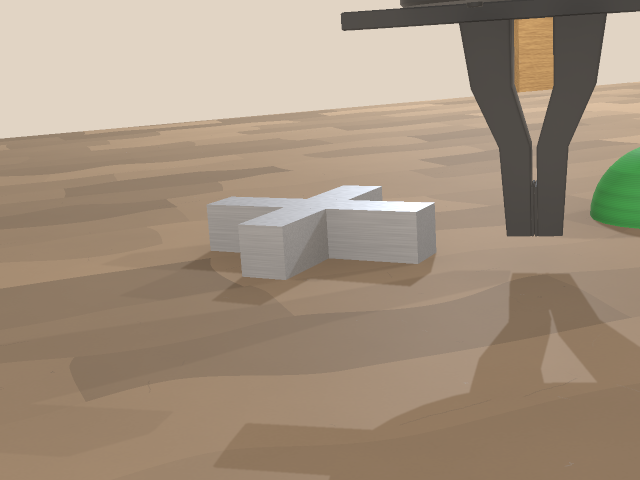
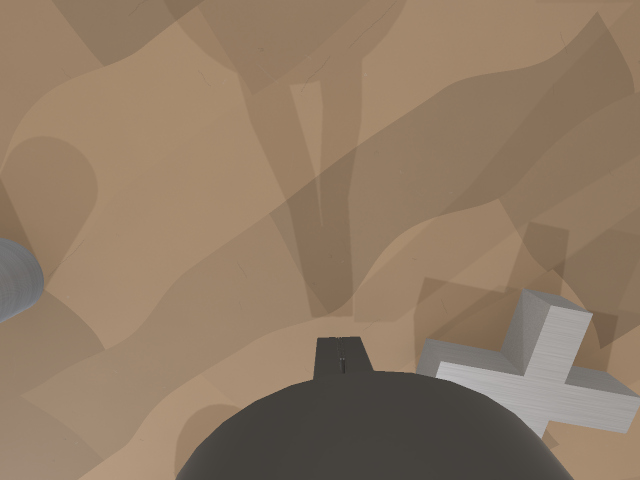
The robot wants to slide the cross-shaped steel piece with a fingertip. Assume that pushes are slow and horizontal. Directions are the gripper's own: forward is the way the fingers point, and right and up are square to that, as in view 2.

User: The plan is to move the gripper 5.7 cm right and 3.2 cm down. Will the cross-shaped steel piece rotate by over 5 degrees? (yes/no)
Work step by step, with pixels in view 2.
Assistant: The push goes from [338, 352] to [468, 414].
In view 2, it goes mostly right.
The center of mass is at [523, 384]. Projected to the push's height, it's at [526, 387].
The push's line passes below the center of mass.
Pushing right, below the center of mass, turns it counterclockwise.
Answer: yes

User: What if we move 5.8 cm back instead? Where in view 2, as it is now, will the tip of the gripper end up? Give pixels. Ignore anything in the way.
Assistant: [355, 472]

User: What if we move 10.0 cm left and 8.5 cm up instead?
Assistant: [58, 144]
